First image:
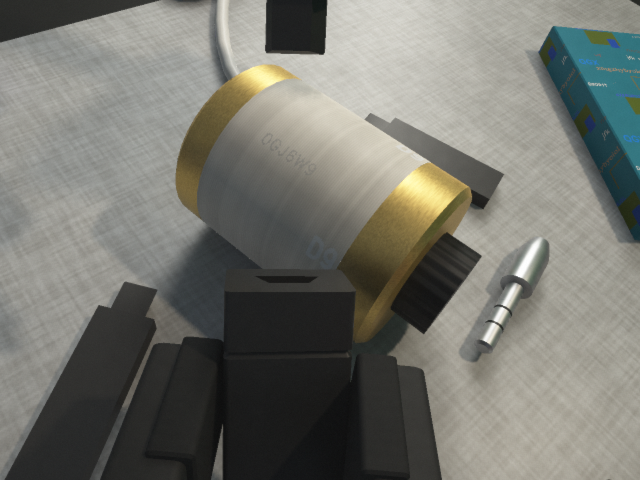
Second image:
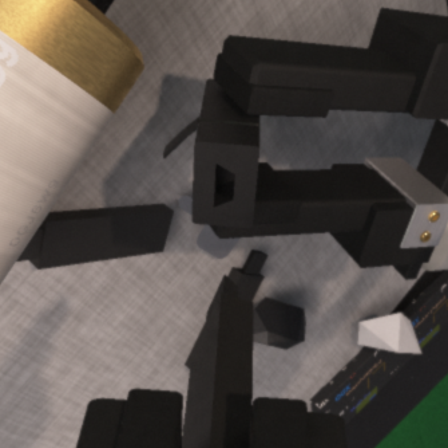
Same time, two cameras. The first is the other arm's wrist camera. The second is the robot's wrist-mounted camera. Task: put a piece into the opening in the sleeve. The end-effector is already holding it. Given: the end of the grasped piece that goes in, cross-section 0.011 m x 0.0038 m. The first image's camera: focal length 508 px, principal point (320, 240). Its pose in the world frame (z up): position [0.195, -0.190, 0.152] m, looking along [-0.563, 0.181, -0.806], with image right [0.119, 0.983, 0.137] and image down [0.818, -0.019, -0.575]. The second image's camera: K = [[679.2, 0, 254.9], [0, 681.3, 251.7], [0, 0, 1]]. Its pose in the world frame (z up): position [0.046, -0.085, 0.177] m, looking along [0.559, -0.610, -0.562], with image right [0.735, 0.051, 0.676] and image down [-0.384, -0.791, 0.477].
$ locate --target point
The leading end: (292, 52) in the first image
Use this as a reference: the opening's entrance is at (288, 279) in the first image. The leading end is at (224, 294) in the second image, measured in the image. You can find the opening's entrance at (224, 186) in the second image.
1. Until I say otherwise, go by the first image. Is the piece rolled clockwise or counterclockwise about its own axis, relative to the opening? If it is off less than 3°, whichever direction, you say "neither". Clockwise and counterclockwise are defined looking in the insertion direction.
Clockwise

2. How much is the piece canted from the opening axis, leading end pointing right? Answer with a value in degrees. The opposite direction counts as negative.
0

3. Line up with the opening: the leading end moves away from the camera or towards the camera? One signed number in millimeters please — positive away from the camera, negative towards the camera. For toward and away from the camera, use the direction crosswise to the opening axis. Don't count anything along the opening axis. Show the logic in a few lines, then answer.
The first image: leading end at (292, 52), opening at (288, 279)
The second image: leading end at (224, 294), opening at (224, 186)
Let g be the gap along the axis, d the offset away from the first image's camera, and s the offset to the right in the first image
s ≈ -0.6 mm
In the first image it looks 40.1 mm out along the axis: 0.96 g + 0.27 d = 40.1
In the second image it looks 2.1 mm across the axis (right is positive): -1.0 d + 0.07 s = 2.1
Solving: g = 42.4 mm, d = -2.1 mm
So: 2.1

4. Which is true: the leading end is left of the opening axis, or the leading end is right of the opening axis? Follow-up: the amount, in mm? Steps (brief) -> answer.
Leading end at (292, 52), opening at (288, 279)
Gap along the axis ≈ 42.3 mm
Pushed straight in, it lands at (285, 282)
Its miss has a component of 2.9 px left
Scale that way ≈ 5.13 px/mm
Offset = 2.9 / 5.13 = 0.6 mm
So: Left, 0.6 mm
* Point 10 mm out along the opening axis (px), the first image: (289, 229)
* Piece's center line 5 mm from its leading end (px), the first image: (293, 22)
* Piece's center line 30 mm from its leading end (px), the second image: (216, 407)
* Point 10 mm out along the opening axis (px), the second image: (222, 207)
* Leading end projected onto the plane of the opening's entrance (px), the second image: (232, 189)

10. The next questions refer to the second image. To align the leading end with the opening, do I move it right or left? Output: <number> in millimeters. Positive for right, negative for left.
-2.1

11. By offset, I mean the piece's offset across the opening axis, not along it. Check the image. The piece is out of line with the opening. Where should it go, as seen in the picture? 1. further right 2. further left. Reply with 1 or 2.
2
